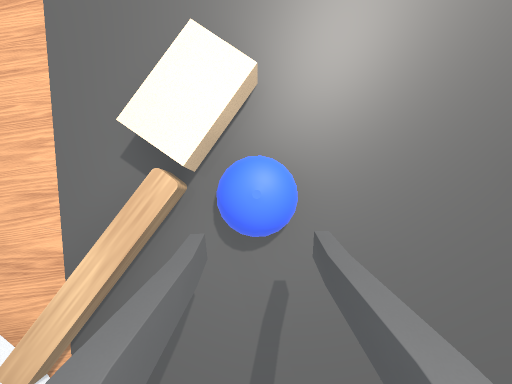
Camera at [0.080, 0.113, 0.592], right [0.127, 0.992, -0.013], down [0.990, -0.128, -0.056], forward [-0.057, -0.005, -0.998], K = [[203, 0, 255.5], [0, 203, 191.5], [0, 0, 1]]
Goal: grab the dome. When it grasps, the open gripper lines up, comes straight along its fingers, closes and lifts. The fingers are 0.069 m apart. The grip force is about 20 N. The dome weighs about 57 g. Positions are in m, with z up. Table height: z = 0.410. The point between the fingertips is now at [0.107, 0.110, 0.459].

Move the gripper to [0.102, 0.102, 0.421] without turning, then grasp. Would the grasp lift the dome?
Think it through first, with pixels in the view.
Open fingertips: [207, 232] and [290, 230]
Their height above the table: 0.011 m
Way in: clear.
The fingers overlap it by 0.012 m from their tips.
They meet a corner or a slope.
That's too steep for friction to hold.
Answer: No

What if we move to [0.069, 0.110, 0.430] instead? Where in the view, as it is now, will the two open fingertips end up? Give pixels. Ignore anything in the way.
[210, 191] and [296, 189]

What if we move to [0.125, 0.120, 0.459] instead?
[224, 273] and [332, 271]
